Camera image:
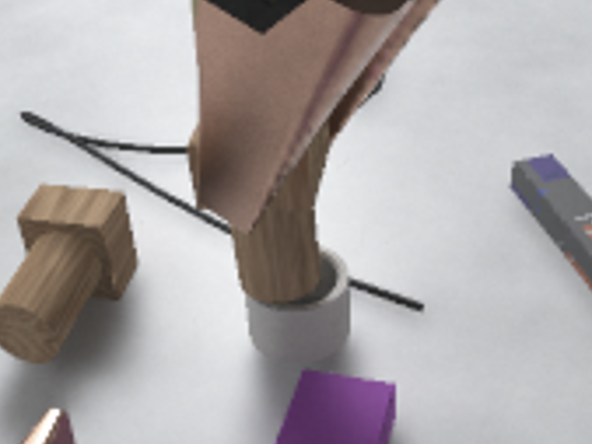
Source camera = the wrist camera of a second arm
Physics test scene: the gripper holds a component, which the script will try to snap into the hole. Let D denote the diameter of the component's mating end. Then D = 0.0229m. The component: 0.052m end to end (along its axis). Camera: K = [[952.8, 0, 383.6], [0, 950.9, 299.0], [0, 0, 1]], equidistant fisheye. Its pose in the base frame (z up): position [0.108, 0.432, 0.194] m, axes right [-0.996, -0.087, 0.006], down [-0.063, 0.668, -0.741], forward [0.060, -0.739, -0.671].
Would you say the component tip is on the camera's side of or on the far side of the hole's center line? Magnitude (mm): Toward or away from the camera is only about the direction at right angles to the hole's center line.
Camera's side, 1.7 mm
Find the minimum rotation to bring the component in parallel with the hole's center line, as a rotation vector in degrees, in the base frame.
[0, -3, 0]
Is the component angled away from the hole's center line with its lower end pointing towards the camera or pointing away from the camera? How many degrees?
Towards, 1°
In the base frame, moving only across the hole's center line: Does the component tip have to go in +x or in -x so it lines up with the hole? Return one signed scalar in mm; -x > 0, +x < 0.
3.8
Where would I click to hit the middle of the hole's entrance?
[295, 275]
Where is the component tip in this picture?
[280, 275]
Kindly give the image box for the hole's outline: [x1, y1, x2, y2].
[254, 249, 337, 303]
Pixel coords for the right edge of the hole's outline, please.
[337, 272]
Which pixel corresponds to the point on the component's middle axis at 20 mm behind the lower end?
[272, 217]
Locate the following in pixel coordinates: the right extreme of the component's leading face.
[321, 270]
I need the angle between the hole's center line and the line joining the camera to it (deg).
49°
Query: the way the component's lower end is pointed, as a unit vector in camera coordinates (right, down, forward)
[0.04, 0.75, 0.66]
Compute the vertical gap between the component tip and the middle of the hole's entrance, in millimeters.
1.9 mm
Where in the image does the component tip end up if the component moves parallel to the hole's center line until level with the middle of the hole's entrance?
[280, 280]
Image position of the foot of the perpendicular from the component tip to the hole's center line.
[295, 270]
